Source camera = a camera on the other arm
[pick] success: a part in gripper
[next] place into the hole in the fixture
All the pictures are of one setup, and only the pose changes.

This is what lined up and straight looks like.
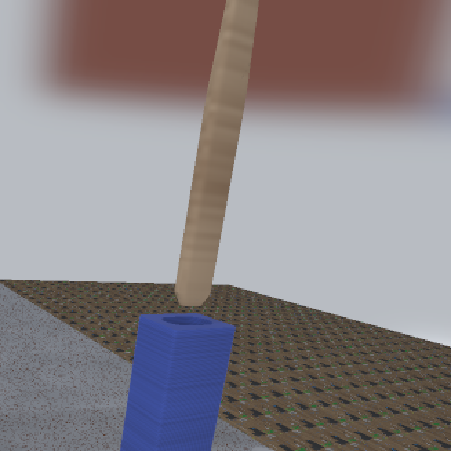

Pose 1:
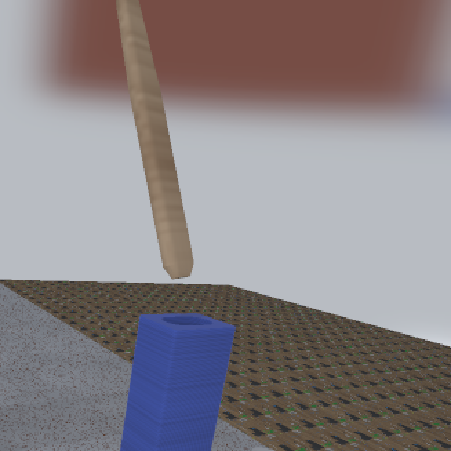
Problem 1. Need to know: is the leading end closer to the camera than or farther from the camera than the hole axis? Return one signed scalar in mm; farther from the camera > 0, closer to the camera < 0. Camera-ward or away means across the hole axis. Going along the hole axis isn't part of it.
3

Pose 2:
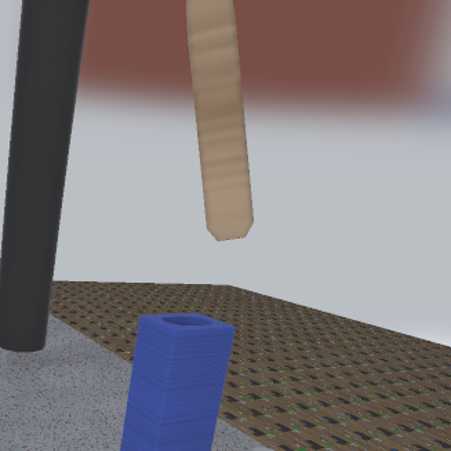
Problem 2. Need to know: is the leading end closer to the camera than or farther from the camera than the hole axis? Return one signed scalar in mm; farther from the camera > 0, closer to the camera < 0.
-4

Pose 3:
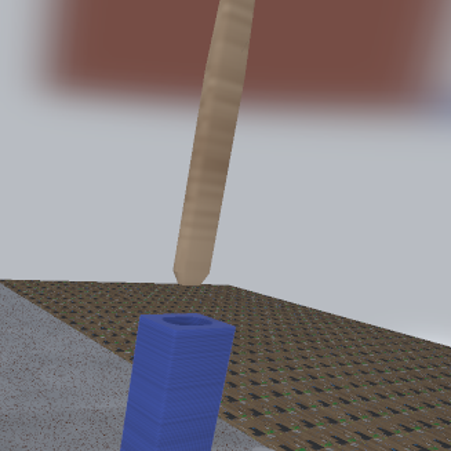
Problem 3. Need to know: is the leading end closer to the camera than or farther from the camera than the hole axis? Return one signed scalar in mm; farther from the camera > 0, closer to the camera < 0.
0

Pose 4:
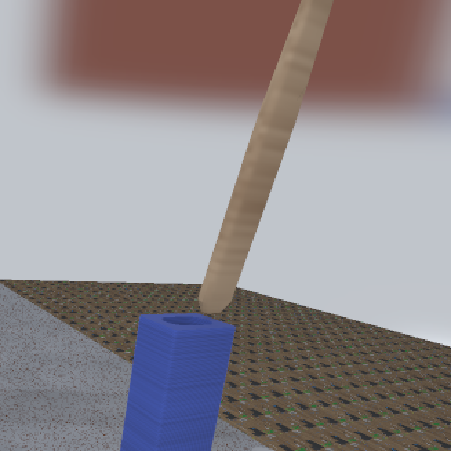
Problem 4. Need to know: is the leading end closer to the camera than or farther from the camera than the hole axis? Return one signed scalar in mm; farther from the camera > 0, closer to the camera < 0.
11

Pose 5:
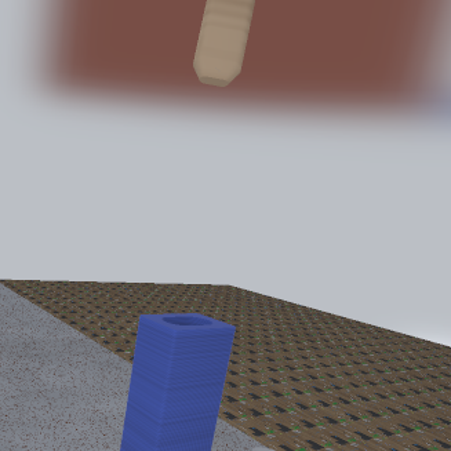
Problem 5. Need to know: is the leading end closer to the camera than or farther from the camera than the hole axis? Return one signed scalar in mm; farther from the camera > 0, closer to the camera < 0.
-4

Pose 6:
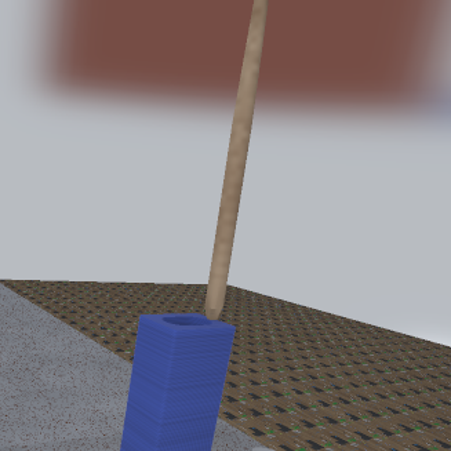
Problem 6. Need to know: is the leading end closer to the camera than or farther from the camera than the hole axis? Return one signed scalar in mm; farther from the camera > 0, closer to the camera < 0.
10

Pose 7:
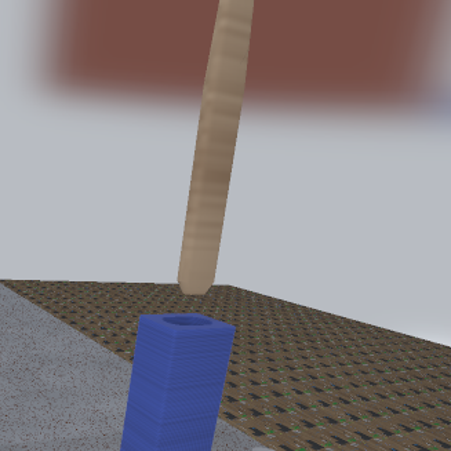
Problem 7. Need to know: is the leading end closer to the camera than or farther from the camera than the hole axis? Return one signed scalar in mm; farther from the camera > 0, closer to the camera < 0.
2
